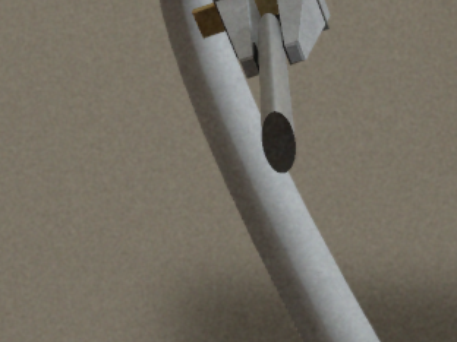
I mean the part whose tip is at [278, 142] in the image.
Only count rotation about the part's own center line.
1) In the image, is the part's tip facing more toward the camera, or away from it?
toward

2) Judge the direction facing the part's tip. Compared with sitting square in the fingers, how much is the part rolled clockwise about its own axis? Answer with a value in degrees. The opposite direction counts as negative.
13
